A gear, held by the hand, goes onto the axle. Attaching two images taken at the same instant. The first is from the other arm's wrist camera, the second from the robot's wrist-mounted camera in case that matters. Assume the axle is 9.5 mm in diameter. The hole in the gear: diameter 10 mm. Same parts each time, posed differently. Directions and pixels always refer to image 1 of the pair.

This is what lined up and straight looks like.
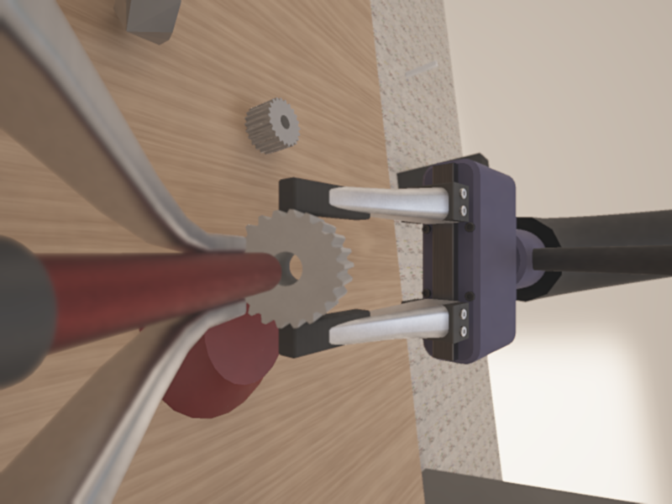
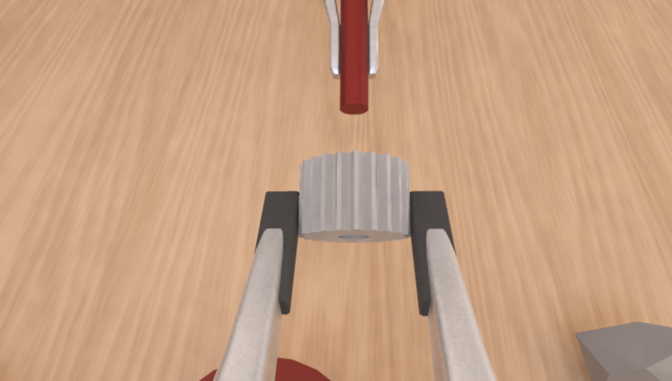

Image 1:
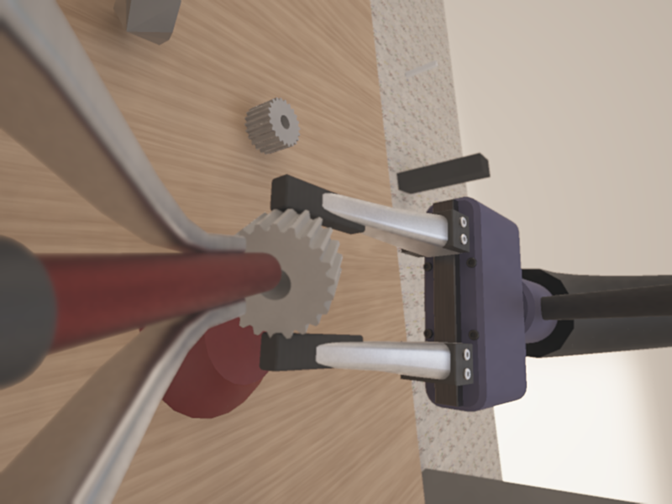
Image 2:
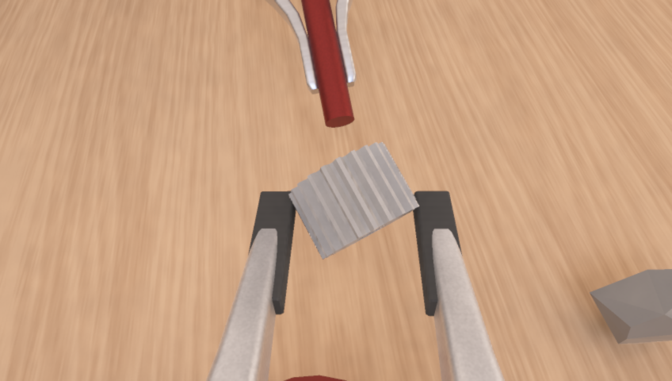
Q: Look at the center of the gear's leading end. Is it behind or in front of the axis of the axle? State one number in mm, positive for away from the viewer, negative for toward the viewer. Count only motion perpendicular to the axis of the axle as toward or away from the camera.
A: 2.8

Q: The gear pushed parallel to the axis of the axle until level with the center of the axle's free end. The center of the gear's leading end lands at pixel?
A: (254, 288)
